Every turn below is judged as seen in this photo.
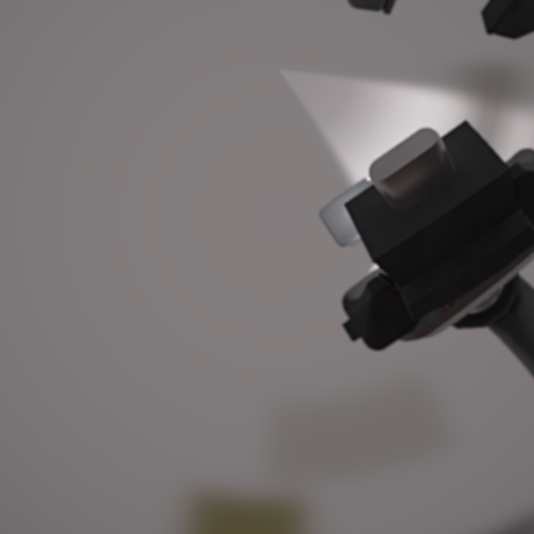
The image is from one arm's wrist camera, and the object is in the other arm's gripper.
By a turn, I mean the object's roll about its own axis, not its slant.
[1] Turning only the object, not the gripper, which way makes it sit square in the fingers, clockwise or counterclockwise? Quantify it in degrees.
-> Counterclockwise, 5°
